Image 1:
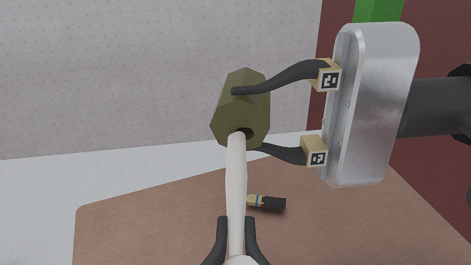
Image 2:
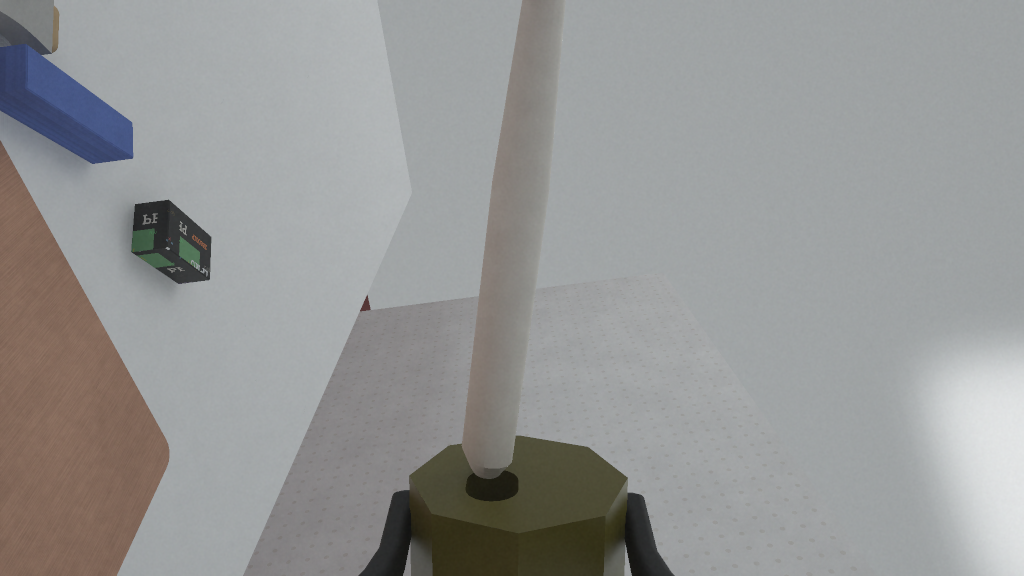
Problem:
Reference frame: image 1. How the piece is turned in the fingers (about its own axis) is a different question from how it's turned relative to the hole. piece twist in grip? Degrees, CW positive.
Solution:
-24°
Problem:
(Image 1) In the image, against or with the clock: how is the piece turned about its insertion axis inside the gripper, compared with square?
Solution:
against the clock
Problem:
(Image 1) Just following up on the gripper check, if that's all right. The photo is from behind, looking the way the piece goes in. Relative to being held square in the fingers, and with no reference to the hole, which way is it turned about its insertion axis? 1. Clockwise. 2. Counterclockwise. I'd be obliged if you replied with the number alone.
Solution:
2
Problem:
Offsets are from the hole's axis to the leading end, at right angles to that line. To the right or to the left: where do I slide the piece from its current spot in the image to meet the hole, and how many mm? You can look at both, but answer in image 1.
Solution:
To the right, 5.7 mm
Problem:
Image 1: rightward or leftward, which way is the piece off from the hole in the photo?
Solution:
leftward
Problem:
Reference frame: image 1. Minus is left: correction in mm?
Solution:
5.7 mm
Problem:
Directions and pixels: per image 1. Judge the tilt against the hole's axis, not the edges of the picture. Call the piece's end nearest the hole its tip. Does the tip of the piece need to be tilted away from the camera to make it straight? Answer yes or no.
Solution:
no
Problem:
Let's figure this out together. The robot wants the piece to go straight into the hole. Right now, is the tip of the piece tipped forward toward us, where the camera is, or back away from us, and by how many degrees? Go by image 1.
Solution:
Back away from us, 7 degrees.
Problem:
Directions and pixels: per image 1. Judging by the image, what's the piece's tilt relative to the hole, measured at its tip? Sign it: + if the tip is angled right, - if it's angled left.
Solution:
-4°
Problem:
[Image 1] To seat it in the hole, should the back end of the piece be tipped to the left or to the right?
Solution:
left
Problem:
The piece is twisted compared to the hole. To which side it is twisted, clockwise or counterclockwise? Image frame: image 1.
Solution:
Counterclockwise
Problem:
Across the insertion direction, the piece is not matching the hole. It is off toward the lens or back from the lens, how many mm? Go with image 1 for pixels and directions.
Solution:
Back from the lens, 2.7 mm.
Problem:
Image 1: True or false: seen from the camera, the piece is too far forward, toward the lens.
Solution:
False
